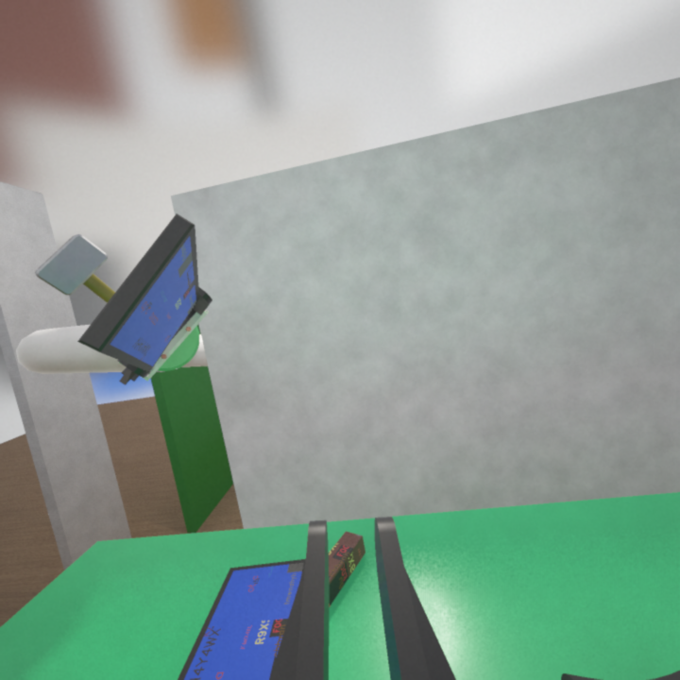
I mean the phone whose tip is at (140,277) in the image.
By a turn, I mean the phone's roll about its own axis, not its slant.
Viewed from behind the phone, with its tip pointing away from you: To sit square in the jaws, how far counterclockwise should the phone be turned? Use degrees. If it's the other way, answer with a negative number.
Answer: 7.9
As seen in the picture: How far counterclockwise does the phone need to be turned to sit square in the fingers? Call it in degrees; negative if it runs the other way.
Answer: -7.9
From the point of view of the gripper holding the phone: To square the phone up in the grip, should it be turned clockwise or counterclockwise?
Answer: counterclockwise
